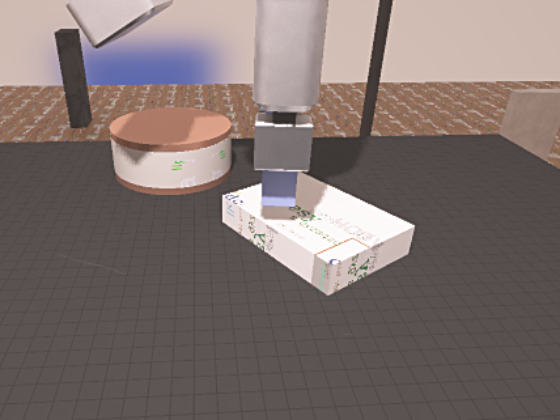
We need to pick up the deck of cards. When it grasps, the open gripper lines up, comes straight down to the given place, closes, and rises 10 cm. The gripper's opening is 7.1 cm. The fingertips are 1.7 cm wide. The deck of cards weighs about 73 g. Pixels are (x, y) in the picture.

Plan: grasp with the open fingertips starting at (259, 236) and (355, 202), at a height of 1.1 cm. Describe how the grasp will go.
It's held firmly, and lifts cleanly.
